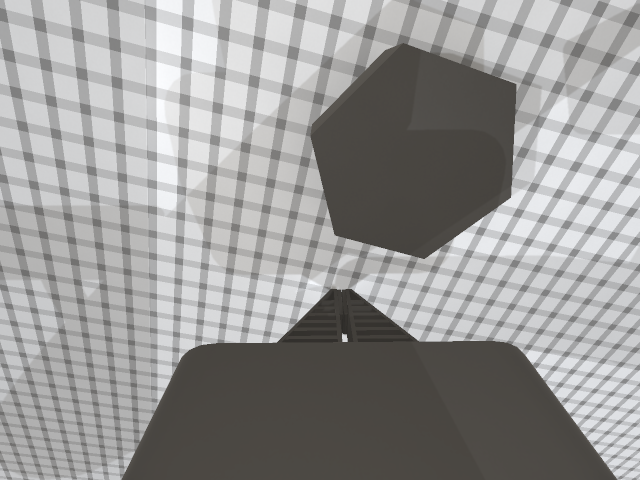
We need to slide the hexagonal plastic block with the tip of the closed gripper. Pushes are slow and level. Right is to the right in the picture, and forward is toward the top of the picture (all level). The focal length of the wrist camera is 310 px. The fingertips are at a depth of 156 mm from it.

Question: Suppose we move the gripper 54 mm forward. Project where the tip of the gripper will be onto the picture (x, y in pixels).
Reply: (344, 196)

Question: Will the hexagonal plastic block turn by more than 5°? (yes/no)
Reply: yes

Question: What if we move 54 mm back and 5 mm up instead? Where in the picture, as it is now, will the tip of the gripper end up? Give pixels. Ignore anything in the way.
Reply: (338, 380)

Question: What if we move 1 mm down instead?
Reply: (340, 298)
